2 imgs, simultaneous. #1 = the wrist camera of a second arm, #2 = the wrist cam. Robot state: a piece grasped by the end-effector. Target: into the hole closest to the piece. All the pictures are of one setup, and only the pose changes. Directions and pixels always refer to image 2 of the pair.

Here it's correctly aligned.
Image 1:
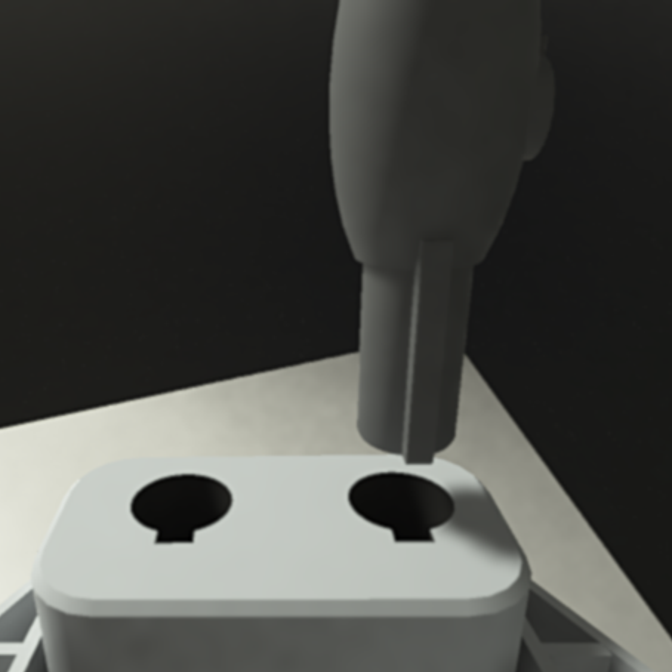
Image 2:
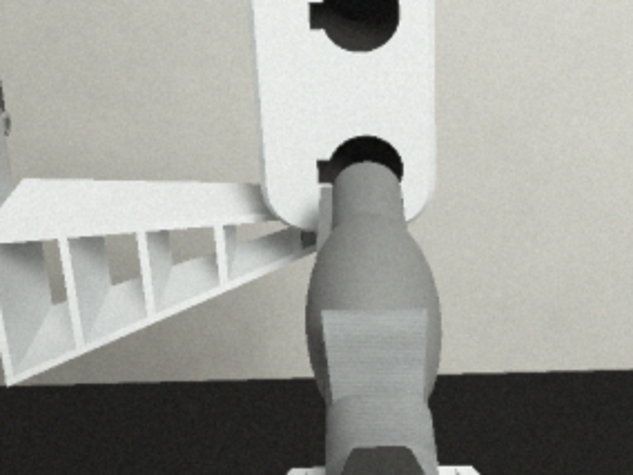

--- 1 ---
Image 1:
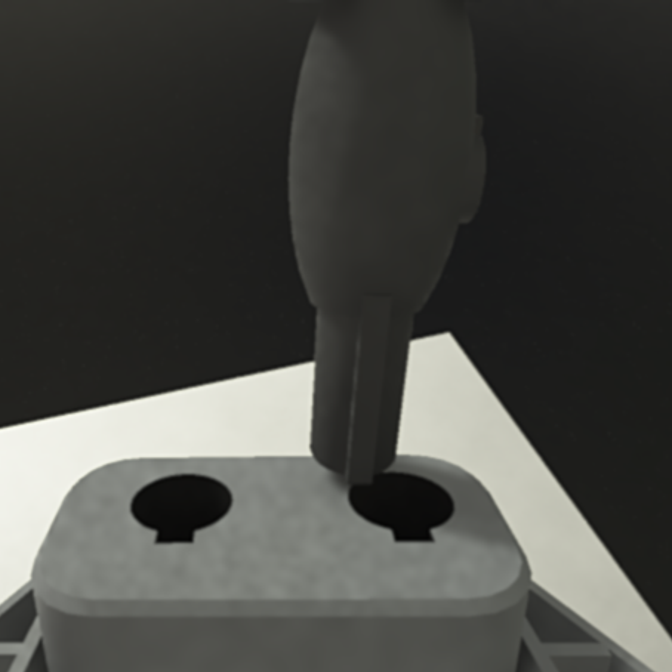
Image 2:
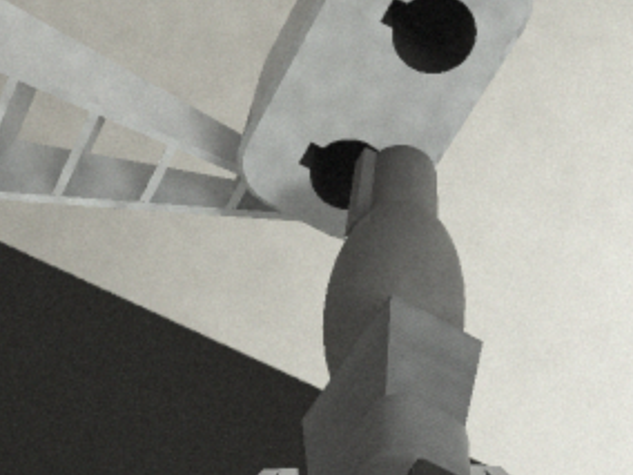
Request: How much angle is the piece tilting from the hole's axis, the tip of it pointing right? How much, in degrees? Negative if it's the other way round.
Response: 3
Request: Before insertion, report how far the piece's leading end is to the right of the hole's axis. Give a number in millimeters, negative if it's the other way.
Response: 7.7
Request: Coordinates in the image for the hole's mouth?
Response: [349, 175]
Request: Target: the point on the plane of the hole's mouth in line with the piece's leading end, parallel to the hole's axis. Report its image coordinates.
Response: [400, 168]
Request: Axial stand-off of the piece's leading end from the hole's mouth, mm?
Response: 2.5 mm

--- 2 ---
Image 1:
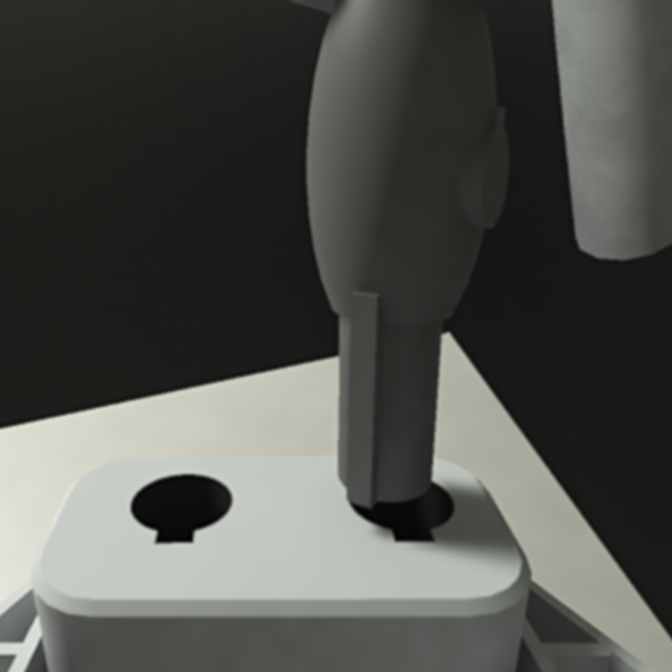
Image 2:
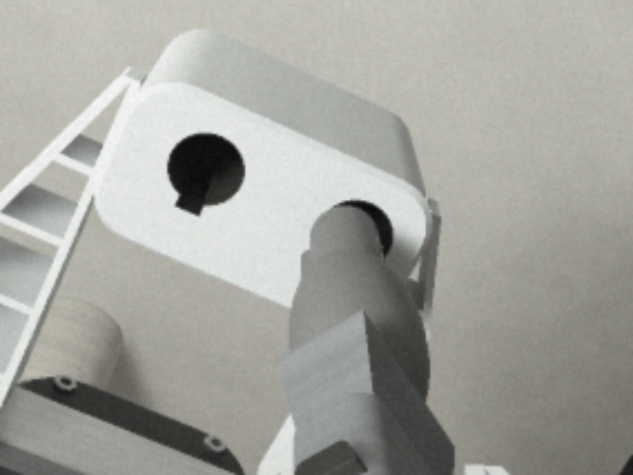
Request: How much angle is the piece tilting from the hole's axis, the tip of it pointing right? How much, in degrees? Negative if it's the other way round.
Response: -2
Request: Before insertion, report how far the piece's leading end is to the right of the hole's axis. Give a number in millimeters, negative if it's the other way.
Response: -1.7
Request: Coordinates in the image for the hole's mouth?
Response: [355, 235]
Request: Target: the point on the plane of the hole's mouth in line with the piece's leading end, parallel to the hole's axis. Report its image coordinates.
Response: [343, 230]
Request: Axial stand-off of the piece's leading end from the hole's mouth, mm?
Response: 2.8 mm
